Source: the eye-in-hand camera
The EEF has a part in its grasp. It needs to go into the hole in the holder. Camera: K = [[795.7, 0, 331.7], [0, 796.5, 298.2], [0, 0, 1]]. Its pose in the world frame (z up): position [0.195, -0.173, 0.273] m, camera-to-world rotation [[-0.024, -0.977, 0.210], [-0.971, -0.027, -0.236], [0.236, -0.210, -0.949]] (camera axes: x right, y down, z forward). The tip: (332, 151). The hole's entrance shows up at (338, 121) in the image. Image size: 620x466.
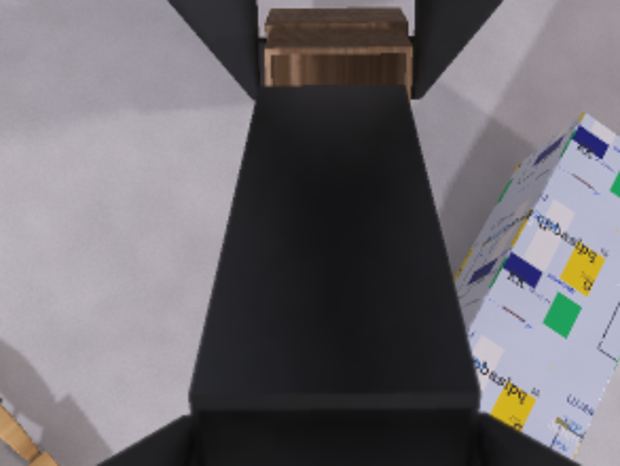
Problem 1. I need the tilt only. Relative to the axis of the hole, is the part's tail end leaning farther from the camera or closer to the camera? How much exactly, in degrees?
farther, 5°
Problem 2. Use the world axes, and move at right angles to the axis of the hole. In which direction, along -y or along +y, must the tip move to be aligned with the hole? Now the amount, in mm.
-y, 1.4 mm
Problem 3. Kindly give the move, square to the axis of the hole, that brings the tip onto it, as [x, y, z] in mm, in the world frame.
[1.8, -1.4, 1.9]
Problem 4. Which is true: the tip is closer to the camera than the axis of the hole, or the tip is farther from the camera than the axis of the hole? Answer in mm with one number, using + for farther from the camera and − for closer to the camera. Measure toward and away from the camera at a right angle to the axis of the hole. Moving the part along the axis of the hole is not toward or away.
2.3
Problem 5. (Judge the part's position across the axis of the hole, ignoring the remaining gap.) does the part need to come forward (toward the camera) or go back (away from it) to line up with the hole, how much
forward, 2.3 mm
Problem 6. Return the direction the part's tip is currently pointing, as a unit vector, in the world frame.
[0.71, -0.18, -0.68]
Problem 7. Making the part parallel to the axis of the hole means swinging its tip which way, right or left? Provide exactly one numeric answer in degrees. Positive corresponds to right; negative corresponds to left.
-1
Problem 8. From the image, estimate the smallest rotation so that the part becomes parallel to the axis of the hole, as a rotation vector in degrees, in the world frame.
[0, 5, -1]
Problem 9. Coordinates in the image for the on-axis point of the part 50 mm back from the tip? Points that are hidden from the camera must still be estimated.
(333, 257)
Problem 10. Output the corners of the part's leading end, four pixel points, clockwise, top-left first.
(264, 89), (399, 87), (394, 208), (271, 210)
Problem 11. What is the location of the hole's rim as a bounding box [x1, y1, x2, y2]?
[270, 53, 406, 184]
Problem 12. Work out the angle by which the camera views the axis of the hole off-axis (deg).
16°
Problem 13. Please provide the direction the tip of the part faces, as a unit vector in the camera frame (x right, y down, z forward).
[0.00, -0.55, 0.84]
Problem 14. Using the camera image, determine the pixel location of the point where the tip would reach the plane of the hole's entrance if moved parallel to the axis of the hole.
(331, 130)
